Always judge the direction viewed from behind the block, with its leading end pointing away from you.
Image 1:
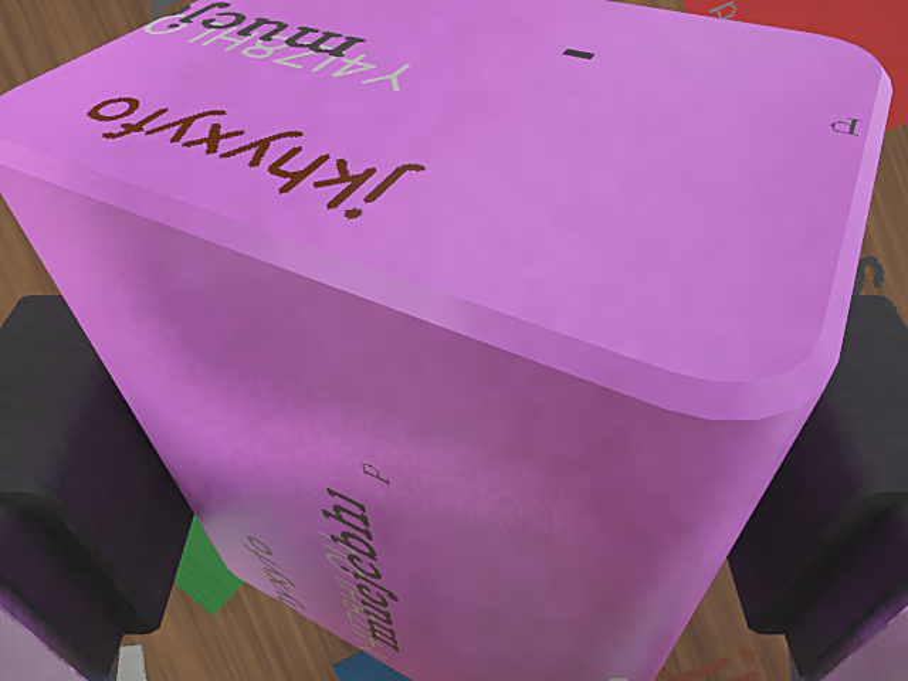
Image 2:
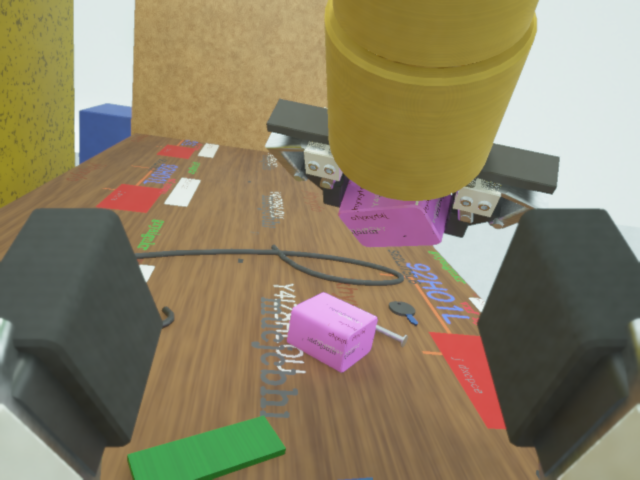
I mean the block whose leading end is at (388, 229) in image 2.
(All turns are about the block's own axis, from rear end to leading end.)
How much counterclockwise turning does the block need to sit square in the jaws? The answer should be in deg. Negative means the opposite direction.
29
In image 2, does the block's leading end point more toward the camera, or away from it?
toward
